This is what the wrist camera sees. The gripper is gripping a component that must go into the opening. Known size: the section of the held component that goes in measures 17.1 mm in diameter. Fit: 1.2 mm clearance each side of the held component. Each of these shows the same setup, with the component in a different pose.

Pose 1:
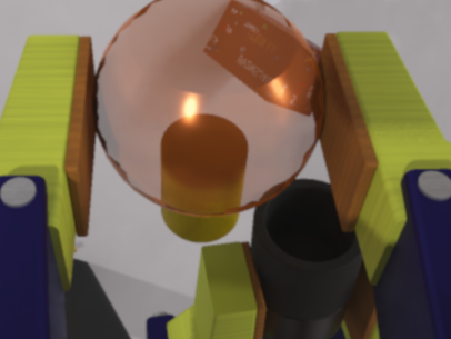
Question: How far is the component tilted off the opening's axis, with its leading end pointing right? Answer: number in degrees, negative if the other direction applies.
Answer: -2
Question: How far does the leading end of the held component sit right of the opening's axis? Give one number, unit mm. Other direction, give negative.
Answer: -24.0

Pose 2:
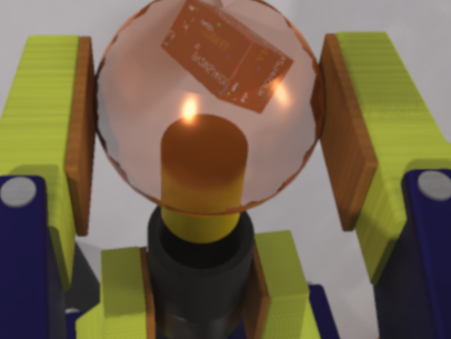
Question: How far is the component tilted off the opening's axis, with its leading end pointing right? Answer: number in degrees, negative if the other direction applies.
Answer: 0
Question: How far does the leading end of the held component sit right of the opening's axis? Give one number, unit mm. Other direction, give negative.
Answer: -0.4

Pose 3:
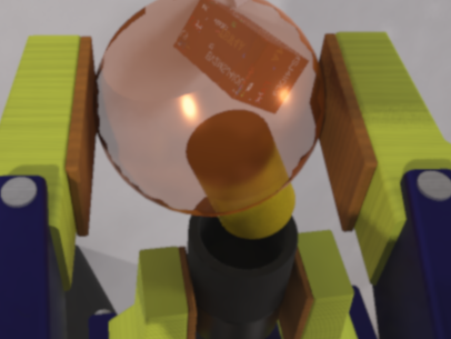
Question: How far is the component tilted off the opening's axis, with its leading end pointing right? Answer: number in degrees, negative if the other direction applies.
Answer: 21
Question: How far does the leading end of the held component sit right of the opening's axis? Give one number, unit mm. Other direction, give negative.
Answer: 2.2

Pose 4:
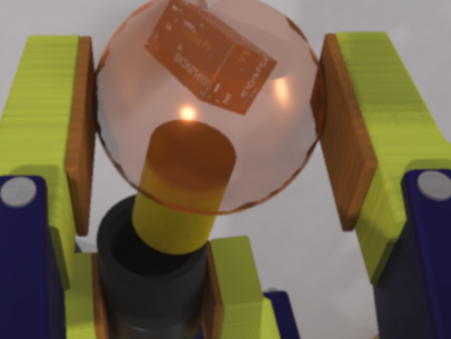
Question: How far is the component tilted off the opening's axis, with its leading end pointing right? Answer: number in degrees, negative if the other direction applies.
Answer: -11
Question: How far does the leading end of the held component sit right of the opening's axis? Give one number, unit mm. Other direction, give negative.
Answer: 4.2

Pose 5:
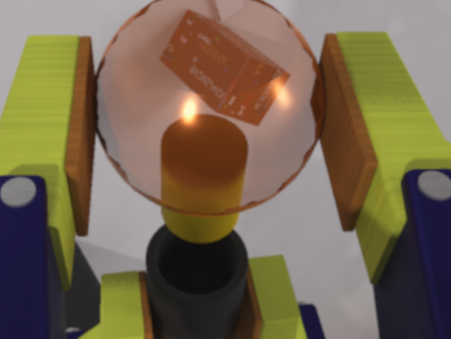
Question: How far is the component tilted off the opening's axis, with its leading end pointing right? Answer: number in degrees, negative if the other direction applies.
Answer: 0
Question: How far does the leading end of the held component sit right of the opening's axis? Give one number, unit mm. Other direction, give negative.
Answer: 0.0

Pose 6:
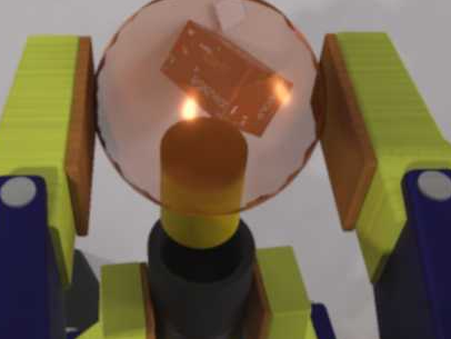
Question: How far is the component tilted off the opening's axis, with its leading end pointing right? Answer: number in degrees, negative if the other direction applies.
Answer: 0
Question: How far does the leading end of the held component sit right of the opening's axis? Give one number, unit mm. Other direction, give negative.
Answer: -0.8

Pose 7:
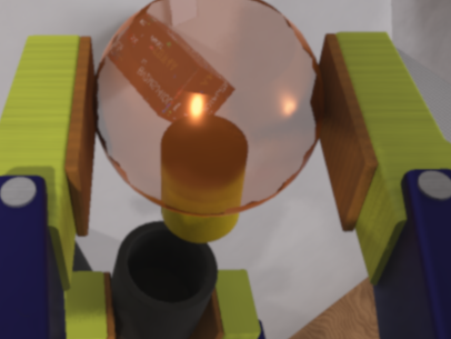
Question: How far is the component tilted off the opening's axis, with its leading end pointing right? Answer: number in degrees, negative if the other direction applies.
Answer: 10
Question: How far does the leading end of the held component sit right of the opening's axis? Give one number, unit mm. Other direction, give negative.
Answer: 2.6

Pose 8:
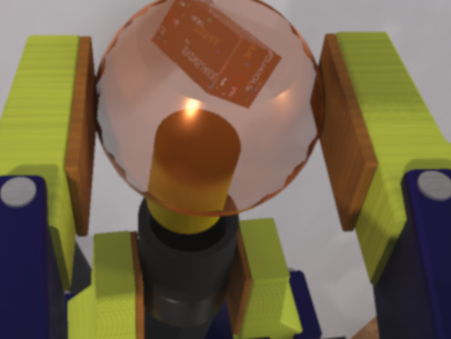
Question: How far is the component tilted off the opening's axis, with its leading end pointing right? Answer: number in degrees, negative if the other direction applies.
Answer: -5
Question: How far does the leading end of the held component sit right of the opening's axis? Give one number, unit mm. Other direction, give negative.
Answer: -1.2
